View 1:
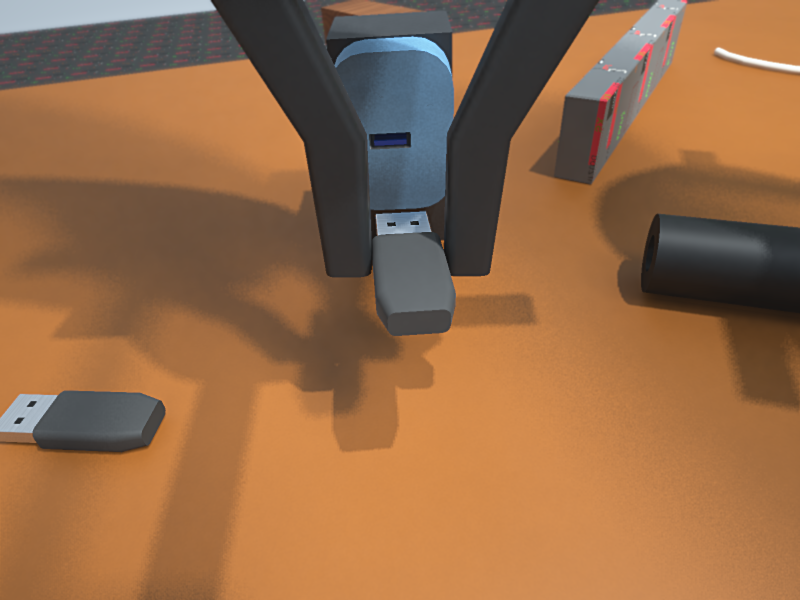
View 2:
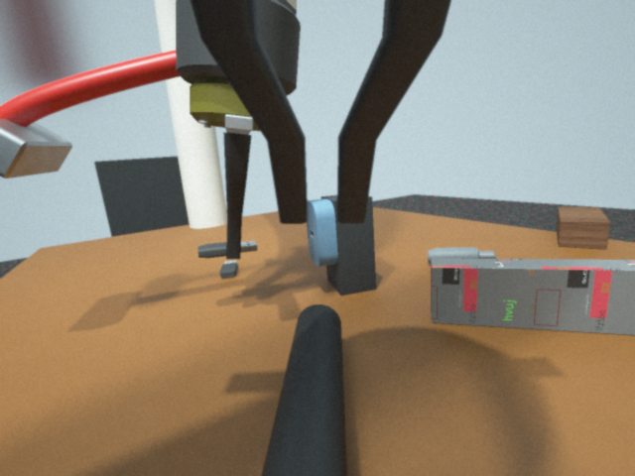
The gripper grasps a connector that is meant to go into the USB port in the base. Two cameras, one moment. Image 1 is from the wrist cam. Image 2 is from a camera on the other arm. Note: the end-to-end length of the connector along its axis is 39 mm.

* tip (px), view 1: (401, 220)
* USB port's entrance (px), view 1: (390, 140)
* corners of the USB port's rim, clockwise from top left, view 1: (368, 134), (410, 131), (411, 147), (370, 149)
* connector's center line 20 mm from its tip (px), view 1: (409, 265)
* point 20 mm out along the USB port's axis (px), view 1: (389, 171)
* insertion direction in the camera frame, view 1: [0.00, -0.63, 0.77]
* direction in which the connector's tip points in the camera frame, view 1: [-0.08, -0.59, 0.81]
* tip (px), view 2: (256, 245)
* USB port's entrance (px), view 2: (311, 234)
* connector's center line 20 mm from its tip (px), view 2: (227, 248)
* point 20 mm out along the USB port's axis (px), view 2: (285, 237)
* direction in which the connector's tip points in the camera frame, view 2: [0.94, -0.10, 0.31]
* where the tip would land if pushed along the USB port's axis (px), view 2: (312, 237)
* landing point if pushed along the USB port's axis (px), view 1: (400, 147)
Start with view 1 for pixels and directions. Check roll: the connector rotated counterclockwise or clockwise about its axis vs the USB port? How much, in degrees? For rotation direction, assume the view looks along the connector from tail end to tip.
clockwise, 2.2 degrees
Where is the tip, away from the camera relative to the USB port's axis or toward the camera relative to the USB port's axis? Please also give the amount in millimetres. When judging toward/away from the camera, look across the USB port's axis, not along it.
away, 1.9 mm
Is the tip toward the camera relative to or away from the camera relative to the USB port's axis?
away
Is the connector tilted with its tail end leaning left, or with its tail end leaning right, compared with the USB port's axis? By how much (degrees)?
right, 4.7 degrees
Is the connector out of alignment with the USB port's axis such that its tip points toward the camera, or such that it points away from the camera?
away
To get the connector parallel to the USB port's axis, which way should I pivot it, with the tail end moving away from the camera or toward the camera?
away
